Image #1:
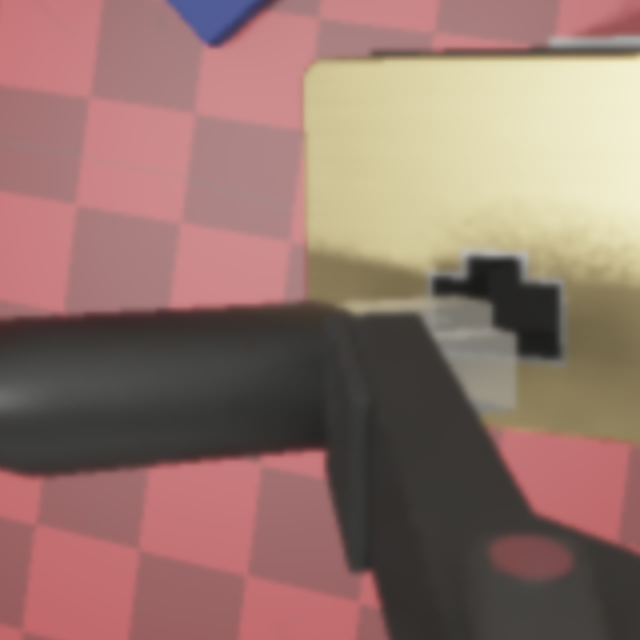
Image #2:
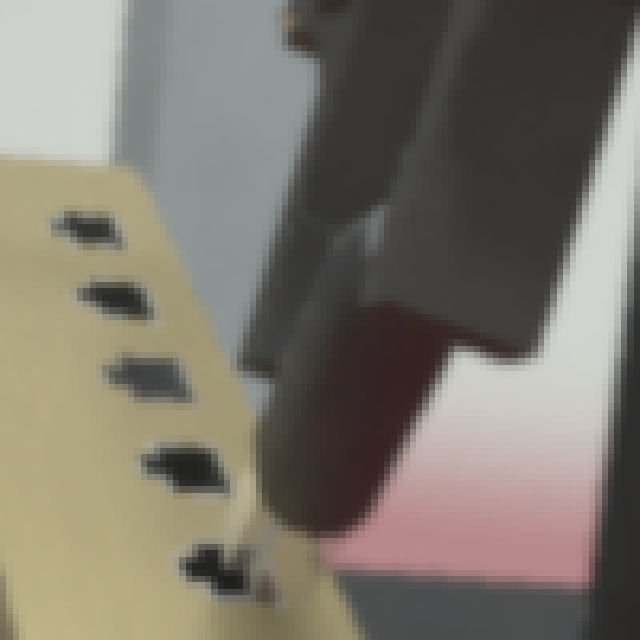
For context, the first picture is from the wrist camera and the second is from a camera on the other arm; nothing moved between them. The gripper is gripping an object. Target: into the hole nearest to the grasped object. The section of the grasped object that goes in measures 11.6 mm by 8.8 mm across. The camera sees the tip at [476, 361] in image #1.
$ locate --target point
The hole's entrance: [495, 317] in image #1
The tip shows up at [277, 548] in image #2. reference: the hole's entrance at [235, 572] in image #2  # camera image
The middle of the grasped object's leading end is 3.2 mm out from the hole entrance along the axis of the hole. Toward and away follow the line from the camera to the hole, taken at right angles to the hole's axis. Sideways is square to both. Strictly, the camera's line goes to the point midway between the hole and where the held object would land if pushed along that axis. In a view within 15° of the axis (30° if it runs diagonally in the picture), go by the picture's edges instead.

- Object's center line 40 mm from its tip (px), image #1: [71, 392]
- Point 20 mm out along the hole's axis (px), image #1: [413, 351]
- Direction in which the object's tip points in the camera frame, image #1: [0.92, 0.02, 0.38]
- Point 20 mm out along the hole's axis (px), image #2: [268, 391]
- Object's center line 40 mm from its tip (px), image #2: [381, 325]
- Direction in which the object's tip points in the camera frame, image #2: [-0.32, 0.50, 0.80]
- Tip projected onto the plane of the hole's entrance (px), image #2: [271, 577]
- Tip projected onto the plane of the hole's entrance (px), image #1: [488, 355]
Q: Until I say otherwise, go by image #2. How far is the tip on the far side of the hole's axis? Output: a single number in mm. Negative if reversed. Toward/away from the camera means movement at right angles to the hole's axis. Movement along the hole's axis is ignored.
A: 0.3
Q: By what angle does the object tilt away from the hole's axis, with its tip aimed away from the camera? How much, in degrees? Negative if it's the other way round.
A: 32
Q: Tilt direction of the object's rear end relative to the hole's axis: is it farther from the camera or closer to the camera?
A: Closer
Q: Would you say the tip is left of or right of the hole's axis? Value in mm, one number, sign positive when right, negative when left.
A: 3.6
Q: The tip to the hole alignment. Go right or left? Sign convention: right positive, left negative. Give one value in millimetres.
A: -3.6
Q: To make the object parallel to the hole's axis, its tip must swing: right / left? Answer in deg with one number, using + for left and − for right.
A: -8
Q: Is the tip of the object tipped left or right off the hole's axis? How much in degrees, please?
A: Left, 8 degrees
